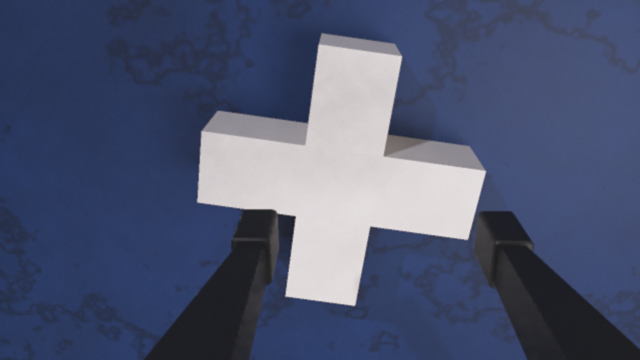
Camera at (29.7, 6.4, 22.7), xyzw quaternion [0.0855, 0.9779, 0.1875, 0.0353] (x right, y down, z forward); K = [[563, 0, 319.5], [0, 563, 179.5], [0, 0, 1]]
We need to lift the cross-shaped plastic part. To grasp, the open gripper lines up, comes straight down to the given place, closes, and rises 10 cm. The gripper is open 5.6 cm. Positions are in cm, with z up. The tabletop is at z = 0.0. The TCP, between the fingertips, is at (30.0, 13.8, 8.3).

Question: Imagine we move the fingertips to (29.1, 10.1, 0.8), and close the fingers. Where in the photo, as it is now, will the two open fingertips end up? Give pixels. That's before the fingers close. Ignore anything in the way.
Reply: (301, 53) and (447, 53)

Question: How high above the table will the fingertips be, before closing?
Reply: 0.8 cm

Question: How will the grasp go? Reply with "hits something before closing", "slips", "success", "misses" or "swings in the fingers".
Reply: success

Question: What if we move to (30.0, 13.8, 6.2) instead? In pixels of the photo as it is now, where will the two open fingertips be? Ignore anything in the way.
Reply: (285, 200) and (460, 201)

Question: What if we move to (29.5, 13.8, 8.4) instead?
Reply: (295, 228) and (493, 230)

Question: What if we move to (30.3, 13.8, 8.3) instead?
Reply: (267, 232) and (463, 234)

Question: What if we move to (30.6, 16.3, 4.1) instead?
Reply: (288, 240) and (439, 241)

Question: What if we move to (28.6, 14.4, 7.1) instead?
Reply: (330, 222) and (514, 224)
